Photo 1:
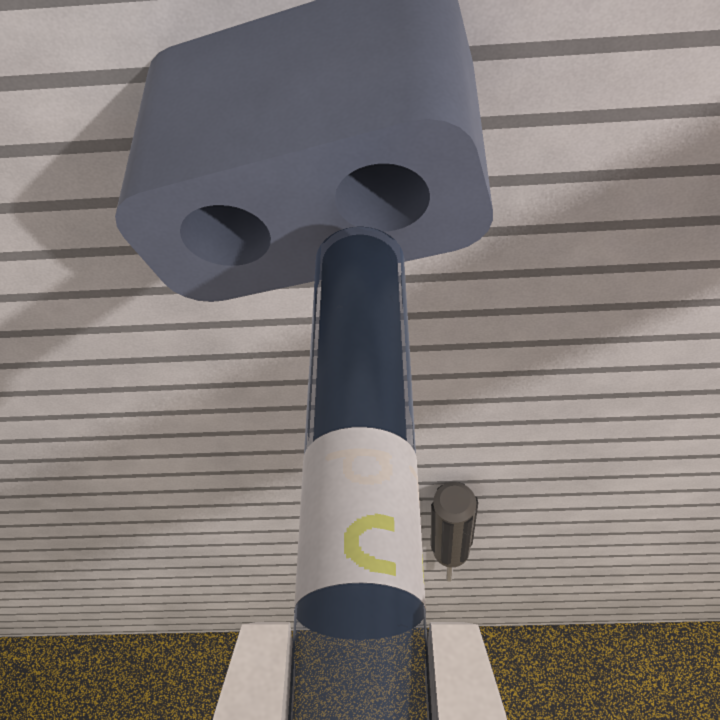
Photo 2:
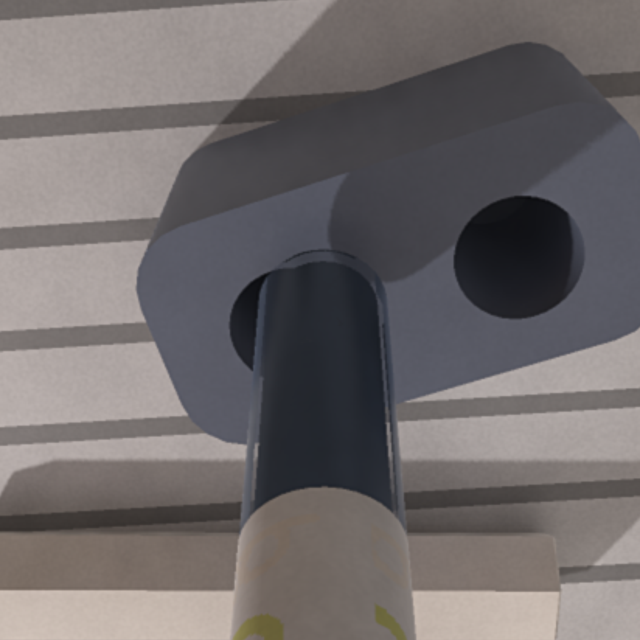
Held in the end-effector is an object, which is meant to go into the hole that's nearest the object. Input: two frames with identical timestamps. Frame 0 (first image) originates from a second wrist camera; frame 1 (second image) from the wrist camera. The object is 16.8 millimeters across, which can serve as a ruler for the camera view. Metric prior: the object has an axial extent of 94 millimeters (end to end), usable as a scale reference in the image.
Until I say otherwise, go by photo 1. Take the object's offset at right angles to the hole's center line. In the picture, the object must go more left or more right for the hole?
More right
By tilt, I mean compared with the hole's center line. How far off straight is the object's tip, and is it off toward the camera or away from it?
10°, away from the camera
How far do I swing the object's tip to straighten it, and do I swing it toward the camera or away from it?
10°, toward the camera
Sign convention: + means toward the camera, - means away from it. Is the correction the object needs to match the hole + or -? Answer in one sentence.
The correction is +.
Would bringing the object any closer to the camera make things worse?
No
